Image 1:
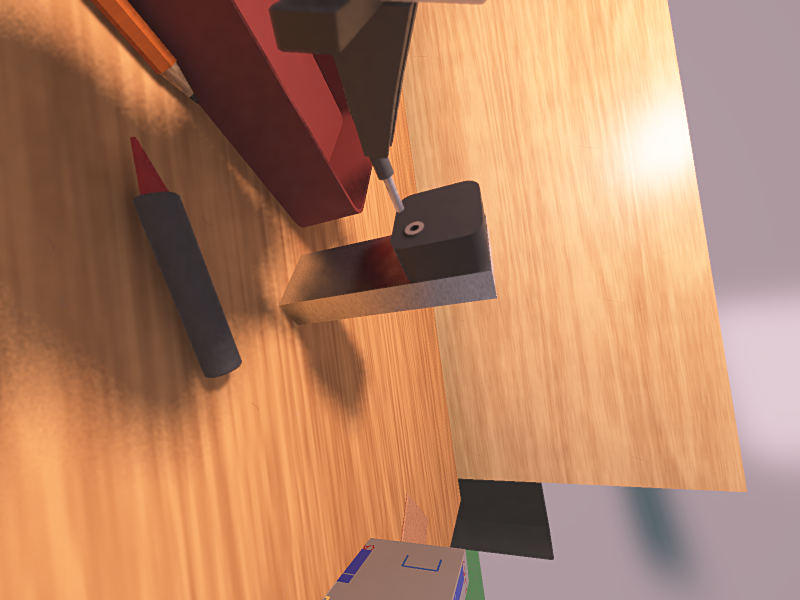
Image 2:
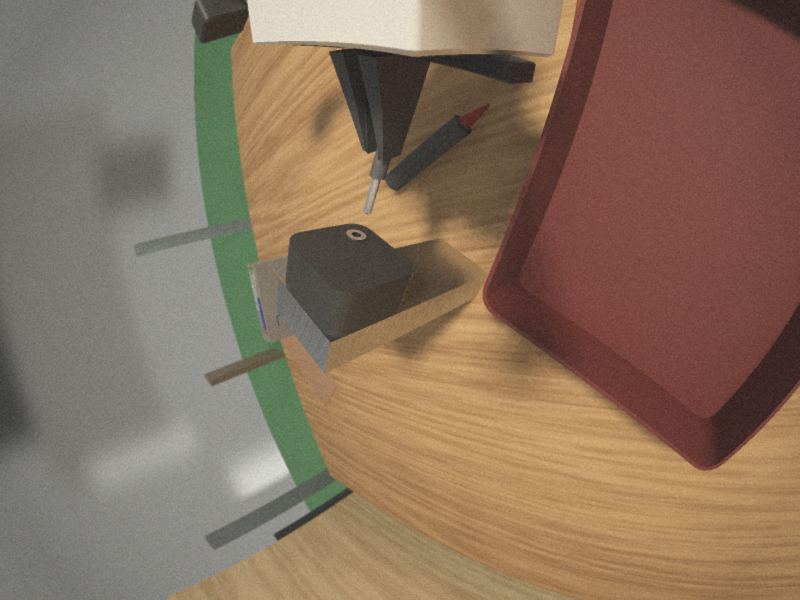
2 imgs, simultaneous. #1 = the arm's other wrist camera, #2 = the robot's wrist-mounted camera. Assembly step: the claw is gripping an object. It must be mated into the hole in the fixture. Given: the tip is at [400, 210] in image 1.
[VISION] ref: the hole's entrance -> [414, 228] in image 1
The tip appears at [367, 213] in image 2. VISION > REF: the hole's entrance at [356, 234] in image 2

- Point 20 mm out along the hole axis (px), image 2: [366, 196]
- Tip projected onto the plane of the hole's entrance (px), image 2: [361, 233]

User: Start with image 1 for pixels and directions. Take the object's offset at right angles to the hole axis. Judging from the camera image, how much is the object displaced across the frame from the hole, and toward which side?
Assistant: 3.0 mm toward the left

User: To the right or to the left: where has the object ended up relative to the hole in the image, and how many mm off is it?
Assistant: To the left, 3.0 mm
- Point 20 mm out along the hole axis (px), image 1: [400, 192]
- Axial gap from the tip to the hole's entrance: 11.1 mm
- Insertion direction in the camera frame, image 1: [0.34, 0.62, 0.71]
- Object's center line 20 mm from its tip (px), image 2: [378, 172]
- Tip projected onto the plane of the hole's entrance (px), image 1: [408, 229]
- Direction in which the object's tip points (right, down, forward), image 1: [0.34, 0.62, 0.71]

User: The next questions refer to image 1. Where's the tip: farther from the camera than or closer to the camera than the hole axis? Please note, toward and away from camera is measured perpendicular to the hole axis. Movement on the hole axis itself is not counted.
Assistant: Farther
